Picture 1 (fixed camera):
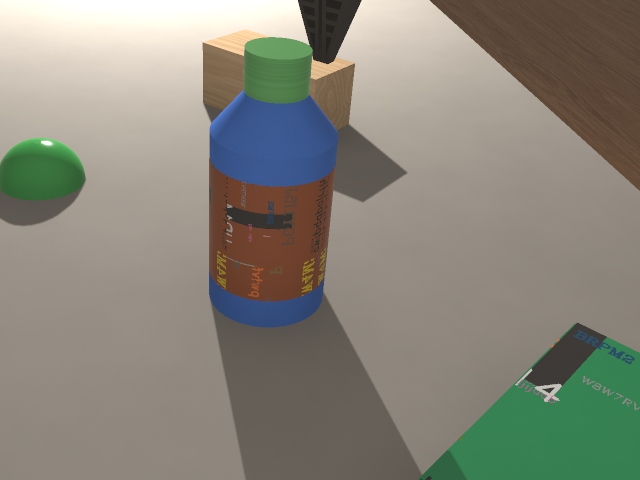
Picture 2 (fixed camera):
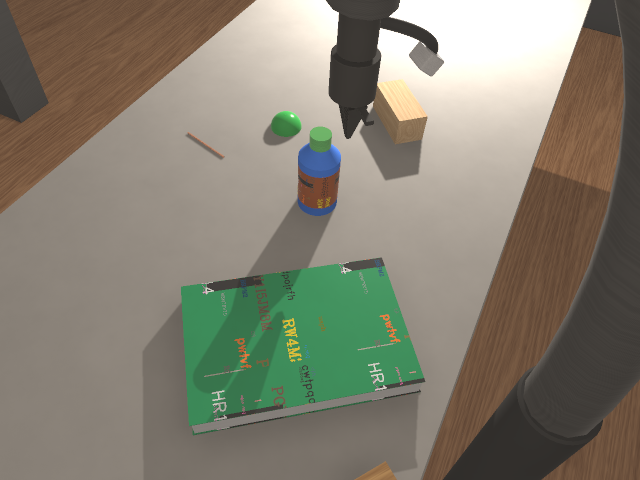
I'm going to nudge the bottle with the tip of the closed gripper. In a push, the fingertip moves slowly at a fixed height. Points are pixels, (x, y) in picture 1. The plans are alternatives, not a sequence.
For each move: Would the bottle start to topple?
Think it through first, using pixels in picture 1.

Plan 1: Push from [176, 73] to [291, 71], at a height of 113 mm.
Center of mass: [270, 200]
The push is 113 mm up, and the edge of the base is 28 mm past the center of mass.
Tipping takes table friction over about 0.2, and most tables have more.
Answer: Yes.

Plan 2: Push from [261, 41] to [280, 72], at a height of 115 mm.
Center of mass: [270, 200]
The push is 115 mm up, and the edge of the base is 28 mm past the center of mass.
Tipping takes table friction over about 0.2, and most tables have more.
Answer: Yes.
